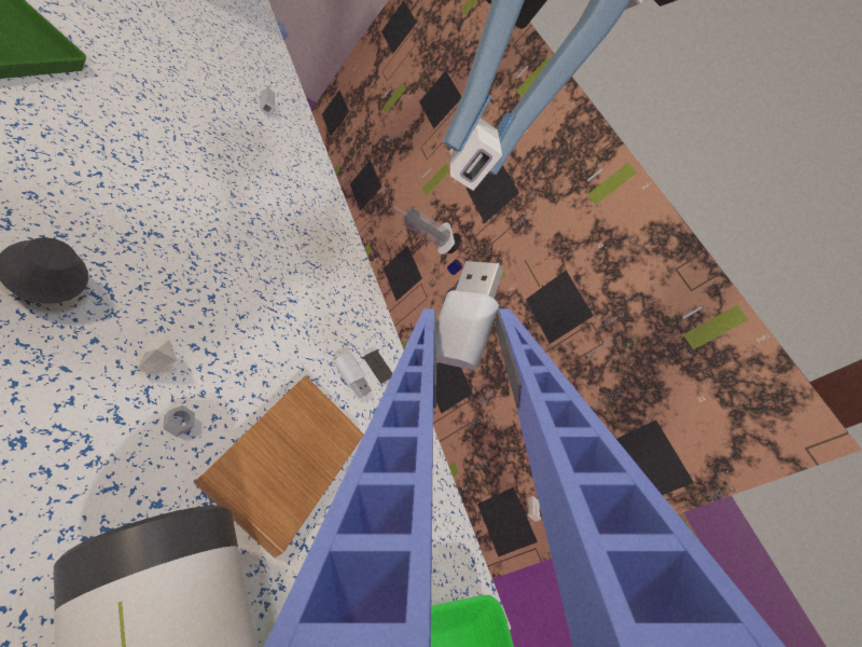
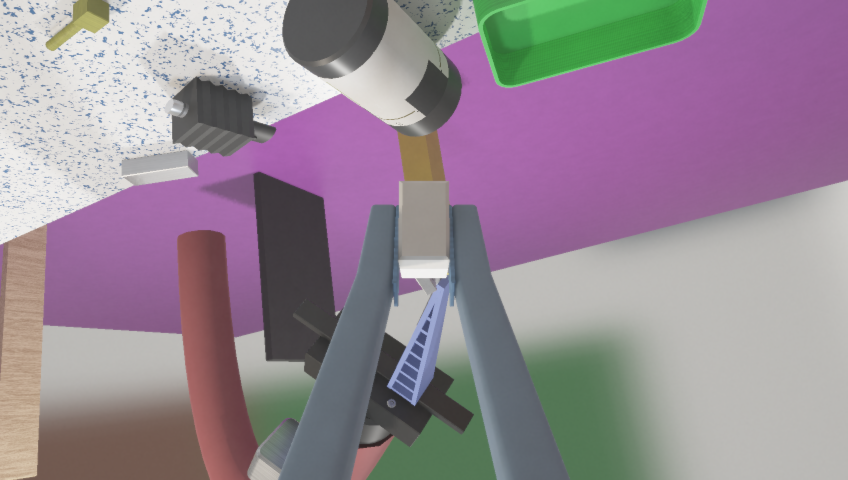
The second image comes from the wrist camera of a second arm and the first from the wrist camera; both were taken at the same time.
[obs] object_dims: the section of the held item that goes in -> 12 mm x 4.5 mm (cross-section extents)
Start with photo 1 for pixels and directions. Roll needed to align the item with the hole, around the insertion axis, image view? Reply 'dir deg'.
ccw 32
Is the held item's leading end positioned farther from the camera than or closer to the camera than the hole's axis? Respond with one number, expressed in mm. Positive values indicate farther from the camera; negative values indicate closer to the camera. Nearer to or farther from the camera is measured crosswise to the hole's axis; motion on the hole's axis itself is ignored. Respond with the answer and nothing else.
0.6
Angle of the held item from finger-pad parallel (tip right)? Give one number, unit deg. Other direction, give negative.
19
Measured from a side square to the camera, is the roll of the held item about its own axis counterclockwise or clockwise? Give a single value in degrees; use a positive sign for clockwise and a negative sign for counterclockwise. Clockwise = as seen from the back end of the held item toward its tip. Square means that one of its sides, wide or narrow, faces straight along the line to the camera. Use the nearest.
-31
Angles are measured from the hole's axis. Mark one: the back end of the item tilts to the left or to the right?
left
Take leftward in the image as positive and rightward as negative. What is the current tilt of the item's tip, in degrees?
-22°
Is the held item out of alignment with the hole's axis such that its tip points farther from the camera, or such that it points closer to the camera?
Closer
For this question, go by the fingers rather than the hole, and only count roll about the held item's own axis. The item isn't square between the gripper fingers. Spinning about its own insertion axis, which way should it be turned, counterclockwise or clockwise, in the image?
clockwise
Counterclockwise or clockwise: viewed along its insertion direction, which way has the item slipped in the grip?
It has slipped counterclockwise in the grip.
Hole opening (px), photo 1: (476, 166)
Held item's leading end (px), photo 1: (484, 265)
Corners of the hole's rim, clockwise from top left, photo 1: (480, 150), (490, 157), (471, 180), (461, 174)
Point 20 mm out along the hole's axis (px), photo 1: (478, 191)
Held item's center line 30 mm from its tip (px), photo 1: (455, 351)
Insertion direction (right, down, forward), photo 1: [0.01, -0.72, 0.69]
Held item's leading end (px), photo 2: (424, 280)
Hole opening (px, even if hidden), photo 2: (424, 243)
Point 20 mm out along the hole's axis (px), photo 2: (424, 258)
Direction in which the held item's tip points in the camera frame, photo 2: [0.04, 0.29, -0.95]
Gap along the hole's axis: 63.2 mm
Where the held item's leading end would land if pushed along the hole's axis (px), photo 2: (424, 240)
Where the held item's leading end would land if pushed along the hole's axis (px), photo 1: (475, 167)
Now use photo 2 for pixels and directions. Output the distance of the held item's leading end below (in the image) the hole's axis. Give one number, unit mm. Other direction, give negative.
-0.7
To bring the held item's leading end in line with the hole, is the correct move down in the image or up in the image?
Down
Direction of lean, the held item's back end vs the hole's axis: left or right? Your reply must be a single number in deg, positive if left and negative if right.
2
